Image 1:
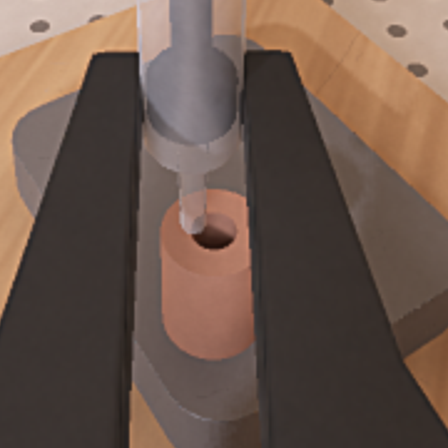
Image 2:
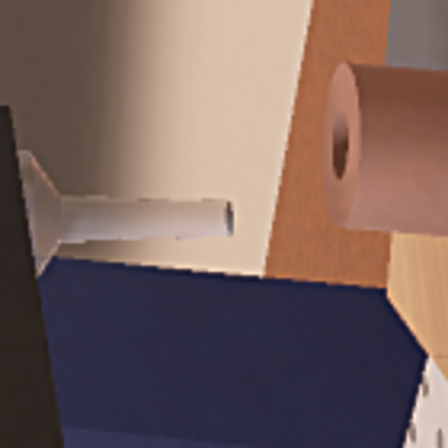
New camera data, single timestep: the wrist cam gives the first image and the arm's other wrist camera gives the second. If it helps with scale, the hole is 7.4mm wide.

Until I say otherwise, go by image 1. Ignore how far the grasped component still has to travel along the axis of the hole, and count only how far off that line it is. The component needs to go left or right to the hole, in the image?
Right
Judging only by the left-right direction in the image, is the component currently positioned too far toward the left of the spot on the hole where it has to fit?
Yes
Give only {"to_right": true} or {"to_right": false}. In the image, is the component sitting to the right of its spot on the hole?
{"to_right": false}
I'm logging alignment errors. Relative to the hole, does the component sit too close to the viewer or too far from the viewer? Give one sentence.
It sits too close to the viewer.
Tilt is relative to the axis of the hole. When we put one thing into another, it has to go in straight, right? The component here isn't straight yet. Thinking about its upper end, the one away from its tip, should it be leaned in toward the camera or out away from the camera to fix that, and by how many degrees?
Out away from the camera, 7 degrees.
